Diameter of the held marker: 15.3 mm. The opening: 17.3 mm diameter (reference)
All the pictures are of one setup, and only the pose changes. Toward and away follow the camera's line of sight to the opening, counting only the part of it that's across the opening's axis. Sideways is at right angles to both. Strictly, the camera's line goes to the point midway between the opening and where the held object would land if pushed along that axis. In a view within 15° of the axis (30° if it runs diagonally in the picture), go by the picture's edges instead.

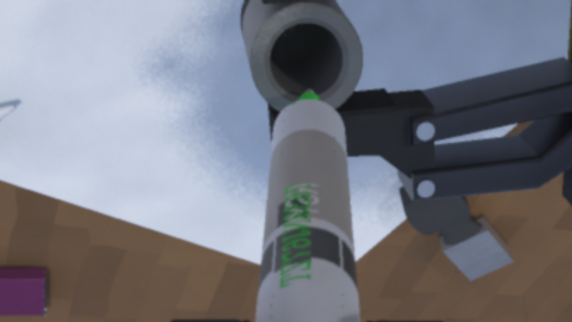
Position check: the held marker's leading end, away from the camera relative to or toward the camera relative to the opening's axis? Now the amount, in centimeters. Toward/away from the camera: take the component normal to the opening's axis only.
0.66 cm away

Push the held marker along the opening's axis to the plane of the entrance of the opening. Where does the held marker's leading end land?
[309, 91]

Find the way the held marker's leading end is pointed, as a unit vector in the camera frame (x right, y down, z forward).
[-0.01, -0.54, 0.84]

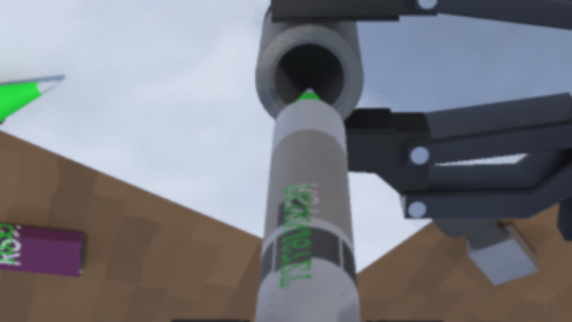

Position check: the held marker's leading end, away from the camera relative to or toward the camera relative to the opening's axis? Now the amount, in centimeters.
0.00 cm

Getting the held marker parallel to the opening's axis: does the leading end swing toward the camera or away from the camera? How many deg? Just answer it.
0 degrees

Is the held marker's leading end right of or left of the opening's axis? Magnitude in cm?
0.00 cm

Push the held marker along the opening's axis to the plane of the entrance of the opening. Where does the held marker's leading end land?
[309, 80]

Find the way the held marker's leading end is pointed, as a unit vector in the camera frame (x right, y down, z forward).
[-0.01, -0.54, 0.84]

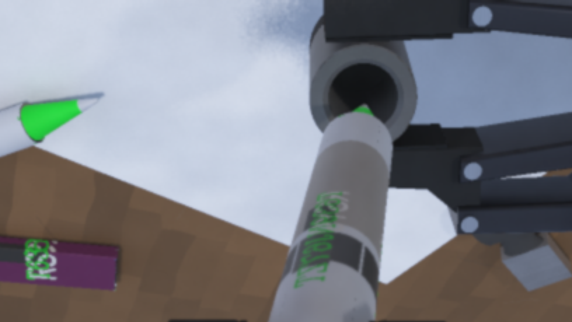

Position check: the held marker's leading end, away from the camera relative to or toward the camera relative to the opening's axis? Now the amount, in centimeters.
0.06 cm toward

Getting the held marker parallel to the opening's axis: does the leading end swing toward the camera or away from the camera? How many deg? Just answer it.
3 degrees toward

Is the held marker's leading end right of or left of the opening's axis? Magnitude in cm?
0.00 cm

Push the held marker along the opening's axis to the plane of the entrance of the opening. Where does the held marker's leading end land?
[362, 97]

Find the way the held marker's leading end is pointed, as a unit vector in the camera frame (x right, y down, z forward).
[0.09, -0.51, 0.85]

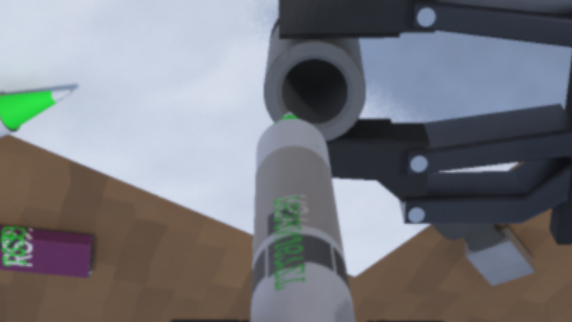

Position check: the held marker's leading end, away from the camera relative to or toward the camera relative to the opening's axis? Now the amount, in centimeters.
0.14 cm toward

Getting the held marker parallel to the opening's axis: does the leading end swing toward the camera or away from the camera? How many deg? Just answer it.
3 degrees toward

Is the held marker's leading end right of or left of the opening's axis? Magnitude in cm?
0.62 cm left

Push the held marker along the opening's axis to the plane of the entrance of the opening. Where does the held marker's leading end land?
[290, 87]

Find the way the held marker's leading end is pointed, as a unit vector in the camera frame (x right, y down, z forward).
[-0.05, -0.50, 0.87]

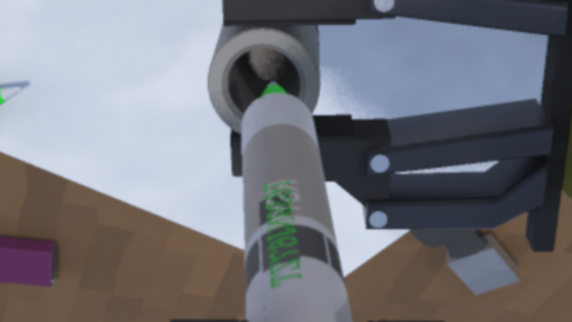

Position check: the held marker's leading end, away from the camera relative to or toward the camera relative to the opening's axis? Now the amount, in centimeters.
0.08 cm toward

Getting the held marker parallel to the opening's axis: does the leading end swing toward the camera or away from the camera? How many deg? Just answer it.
1 degree away

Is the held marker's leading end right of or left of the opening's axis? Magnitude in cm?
0.21 cm right

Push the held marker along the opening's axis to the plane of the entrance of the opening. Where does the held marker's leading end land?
[273, 84]

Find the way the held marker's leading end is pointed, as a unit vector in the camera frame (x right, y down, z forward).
[-0.08, -0.55, 0.83]
